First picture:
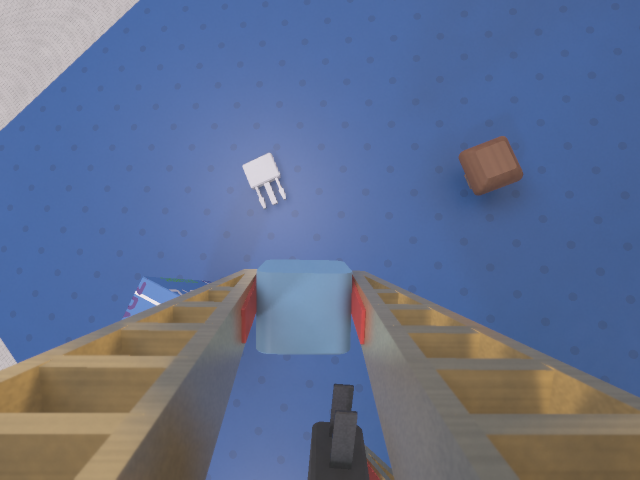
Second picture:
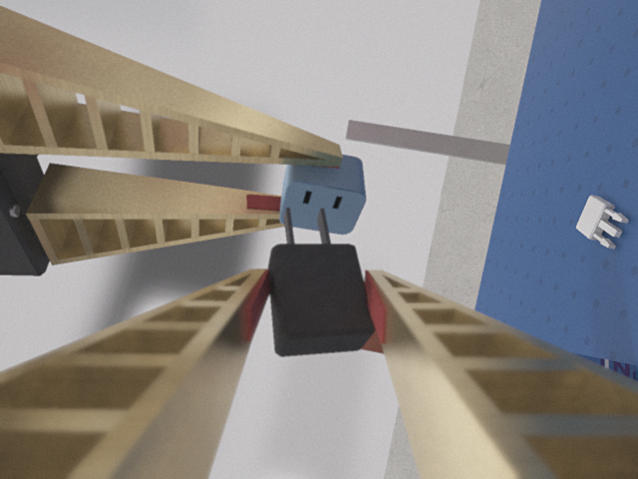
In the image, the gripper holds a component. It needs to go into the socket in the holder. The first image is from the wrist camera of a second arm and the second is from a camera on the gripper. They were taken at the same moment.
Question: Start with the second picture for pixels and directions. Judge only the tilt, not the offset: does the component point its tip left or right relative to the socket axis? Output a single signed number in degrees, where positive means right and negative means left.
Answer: -9

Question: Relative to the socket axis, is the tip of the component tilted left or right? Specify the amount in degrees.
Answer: 9° left

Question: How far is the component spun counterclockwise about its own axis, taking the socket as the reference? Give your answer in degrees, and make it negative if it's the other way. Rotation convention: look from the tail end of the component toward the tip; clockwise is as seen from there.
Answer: 2

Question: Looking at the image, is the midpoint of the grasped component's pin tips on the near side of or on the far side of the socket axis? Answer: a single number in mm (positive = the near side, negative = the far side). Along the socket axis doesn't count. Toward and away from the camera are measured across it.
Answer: 8.3

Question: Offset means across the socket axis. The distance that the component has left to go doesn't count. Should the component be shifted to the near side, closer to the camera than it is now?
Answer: No

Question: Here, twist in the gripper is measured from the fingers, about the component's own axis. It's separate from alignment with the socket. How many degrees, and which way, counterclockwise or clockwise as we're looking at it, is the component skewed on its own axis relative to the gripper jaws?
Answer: 11 degrees clockwise

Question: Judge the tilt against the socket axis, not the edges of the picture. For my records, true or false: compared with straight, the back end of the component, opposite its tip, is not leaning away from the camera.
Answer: False
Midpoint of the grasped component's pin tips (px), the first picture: [345, 397]
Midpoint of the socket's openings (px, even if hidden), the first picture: [322, 337]
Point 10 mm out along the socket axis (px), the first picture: [322, 368]
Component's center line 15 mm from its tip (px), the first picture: [340, 440]
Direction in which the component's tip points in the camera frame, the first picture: [0.08, -0.97, -0.22]
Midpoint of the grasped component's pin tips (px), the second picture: [303, 212]
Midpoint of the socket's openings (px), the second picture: [322, 200]
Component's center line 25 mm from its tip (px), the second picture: [313, 270]
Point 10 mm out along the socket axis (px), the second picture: [322, 217]
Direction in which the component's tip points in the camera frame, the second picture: [-0.15, -0.82, 0.56]
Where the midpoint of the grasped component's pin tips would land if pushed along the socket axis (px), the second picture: [304, 184]
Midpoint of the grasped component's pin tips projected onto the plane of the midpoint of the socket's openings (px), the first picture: [346, 347]
